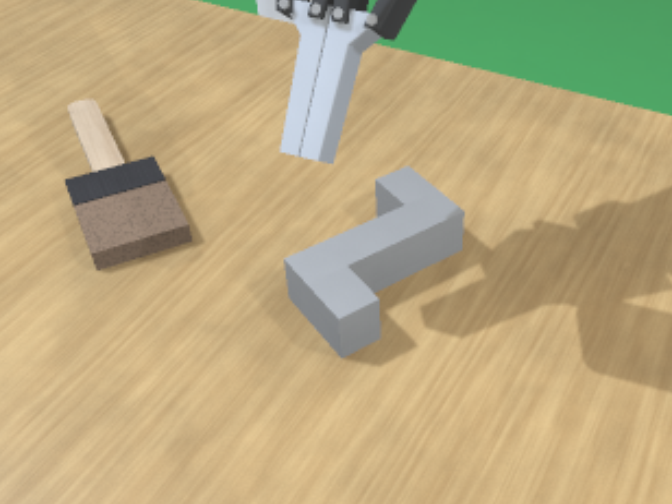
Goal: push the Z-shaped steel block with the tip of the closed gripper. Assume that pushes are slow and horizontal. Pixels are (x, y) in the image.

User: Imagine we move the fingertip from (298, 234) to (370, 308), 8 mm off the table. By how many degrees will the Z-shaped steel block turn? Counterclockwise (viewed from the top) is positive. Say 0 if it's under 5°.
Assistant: 22
